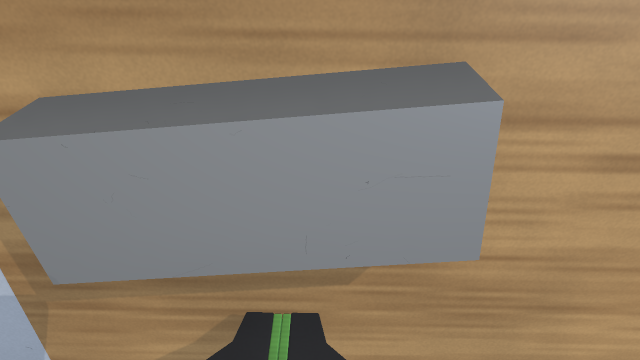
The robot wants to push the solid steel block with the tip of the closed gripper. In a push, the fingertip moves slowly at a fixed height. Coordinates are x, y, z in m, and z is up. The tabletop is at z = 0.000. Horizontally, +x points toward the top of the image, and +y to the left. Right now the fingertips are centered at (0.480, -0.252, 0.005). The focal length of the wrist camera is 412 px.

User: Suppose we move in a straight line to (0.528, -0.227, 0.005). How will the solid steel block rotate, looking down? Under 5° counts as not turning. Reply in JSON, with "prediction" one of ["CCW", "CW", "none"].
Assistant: {"prediction": "CW"}
